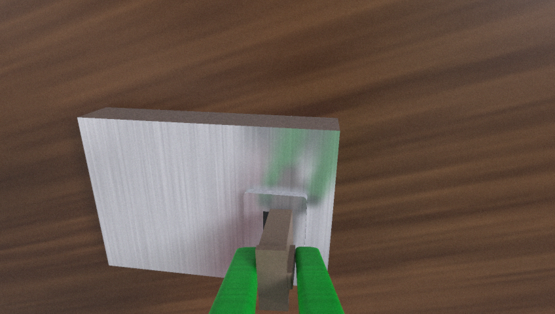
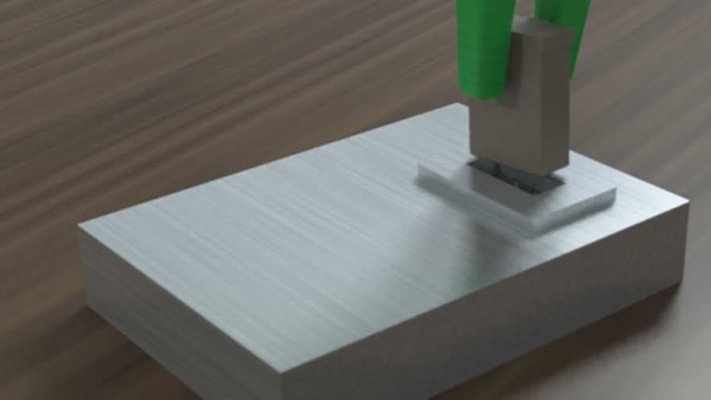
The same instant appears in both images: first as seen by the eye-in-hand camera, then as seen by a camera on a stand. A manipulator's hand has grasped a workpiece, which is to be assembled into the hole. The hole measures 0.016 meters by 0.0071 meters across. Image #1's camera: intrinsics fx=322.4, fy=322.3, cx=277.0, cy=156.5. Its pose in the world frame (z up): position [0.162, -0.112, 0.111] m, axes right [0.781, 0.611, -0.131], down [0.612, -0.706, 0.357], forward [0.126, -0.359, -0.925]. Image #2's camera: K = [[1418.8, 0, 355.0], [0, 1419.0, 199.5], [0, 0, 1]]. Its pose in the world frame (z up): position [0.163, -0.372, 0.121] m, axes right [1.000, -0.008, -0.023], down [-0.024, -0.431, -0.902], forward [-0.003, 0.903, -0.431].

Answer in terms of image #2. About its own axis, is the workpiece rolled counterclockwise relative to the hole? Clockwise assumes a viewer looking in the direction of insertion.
Yes
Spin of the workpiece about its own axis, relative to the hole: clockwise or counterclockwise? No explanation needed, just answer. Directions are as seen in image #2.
Counterclockwise
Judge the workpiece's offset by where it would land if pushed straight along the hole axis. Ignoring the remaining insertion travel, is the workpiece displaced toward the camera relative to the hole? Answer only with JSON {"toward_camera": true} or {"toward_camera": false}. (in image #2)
{"toward_camera": false}
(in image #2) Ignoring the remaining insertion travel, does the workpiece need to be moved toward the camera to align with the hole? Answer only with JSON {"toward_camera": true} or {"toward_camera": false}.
{"toward_camera": true}
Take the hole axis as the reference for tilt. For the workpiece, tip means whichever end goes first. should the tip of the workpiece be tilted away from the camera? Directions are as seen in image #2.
yes
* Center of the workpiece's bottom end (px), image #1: [282, 231]
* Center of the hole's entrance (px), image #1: [274, 234]
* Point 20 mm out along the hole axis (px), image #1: [263, 280]
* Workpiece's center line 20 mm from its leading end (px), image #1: [273, 274]
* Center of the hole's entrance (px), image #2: [515, 173]
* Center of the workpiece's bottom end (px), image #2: [518, 160]
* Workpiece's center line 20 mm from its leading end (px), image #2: [517, 41]
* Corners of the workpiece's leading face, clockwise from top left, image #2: [469, 155], [497, 144], [569, 166], [540, 178]
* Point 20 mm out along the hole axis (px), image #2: [518, 55]
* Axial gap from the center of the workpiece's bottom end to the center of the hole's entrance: 0.0009 m
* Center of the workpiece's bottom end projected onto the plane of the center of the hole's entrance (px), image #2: [518, 165]
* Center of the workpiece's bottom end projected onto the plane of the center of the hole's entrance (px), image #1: [282, 230]
